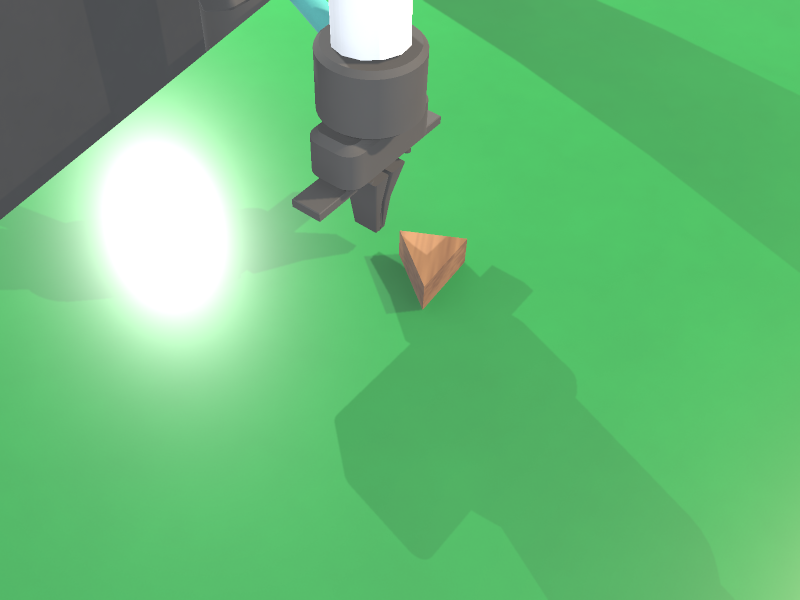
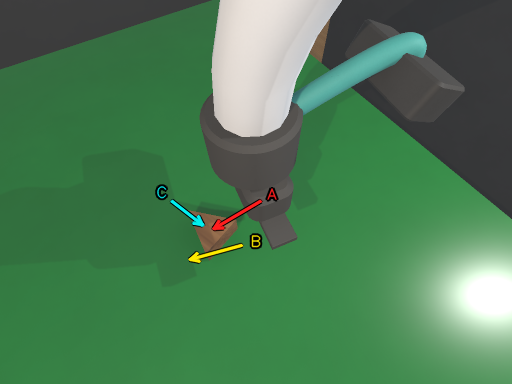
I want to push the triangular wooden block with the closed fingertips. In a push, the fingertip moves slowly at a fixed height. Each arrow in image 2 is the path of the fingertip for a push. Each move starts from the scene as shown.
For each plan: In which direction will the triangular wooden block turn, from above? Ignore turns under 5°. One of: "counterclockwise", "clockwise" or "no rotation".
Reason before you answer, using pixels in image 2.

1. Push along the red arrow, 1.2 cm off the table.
Center of mass: [211, 231]
Path: [260, 201] to [214, 228]
The line of the push goes through the center of mass.
The fingertip meets that side 44° from head-on, so it slides along it, and the force ends up left of the center of mass.
That turns it clockwise.
Answer: clockwise

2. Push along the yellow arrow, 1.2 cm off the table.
Center of mass: [211, 231]
Path: [241, 245] to [190, 259]
Looking along the push, its line passes 2.1 cm left of the center of mass.
Pushing on the left turns it clockwise.
Answer: clockwise
